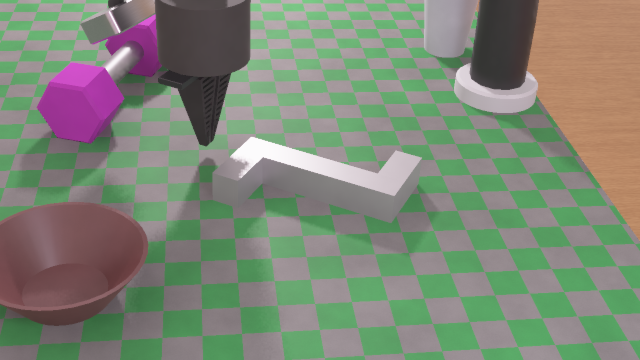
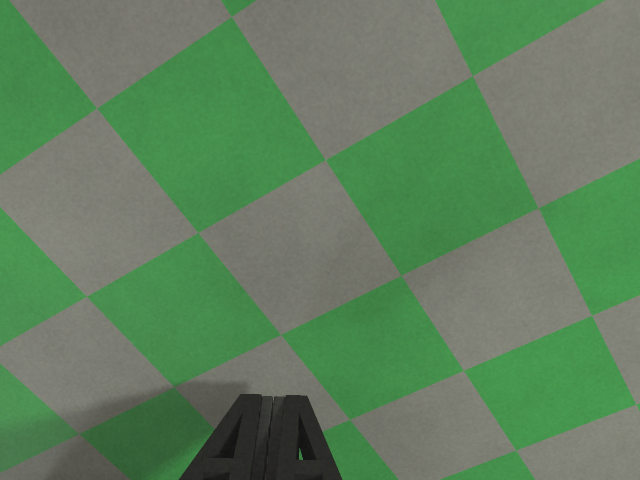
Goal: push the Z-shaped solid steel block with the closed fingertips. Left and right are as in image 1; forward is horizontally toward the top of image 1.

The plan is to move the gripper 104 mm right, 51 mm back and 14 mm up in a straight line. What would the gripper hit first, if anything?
The Z-shaped solid steel block
